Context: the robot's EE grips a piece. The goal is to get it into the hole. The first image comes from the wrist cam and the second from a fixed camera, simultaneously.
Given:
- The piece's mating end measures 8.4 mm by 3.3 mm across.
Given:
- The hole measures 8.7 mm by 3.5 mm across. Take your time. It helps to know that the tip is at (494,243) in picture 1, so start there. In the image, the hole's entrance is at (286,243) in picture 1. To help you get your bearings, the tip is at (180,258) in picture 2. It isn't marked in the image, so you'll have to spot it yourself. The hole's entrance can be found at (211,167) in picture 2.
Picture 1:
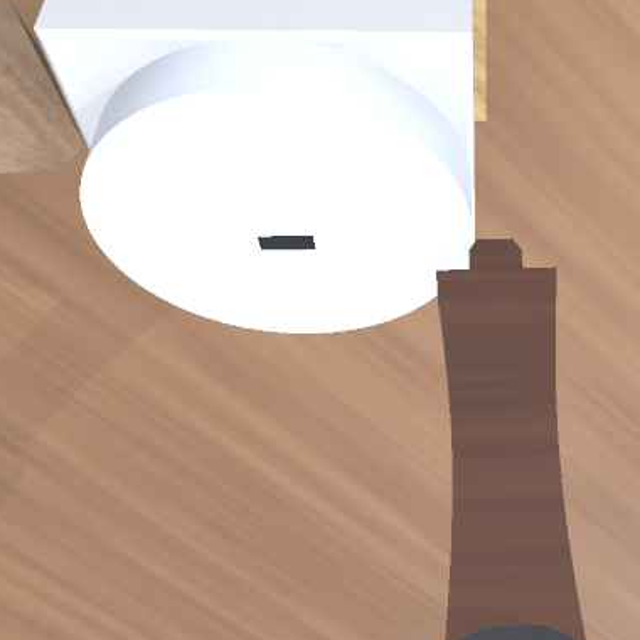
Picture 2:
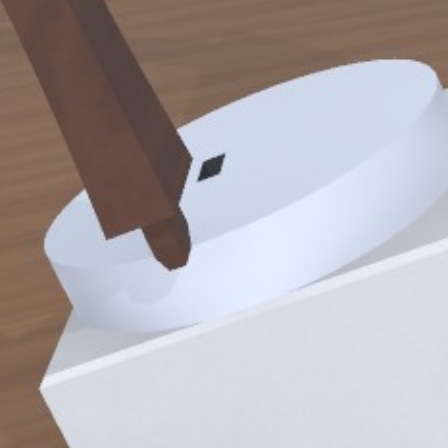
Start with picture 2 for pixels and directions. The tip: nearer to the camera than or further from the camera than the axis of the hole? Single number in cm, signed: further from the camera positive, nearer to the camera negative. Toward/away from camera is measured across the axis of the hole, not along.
-3.18
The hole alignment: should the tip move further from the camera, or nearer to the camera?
Further
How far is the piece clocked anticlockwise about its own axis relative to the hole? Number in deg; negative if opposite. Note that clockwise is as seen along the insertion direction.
0
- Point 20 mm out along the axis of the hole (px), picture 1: (272,349)
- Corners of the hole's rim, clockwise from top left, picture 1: (257,236), (313,235), (316,249), (261,250)
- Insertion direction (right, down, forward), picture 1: [-0.06, -0.80, 0.59]
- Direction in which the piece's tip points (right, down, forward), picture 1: [-0.08, -0.80, 0.60]
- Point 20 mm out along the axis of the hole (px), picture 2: (150,42)
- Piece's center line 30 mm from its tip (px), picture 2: (75,46)
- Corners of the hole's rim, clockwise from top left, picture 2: (203,161), (225,152), (219,173), (196,182)
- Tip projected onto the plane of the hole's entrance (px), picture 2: (181,260)
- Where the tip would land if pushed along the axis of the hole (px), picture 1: (494,242)
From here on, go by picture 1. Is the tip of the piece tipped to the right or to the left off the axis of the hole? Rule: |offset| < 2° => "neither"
neither
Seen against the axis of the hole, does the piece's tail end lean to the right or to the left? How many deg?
Right, 1°
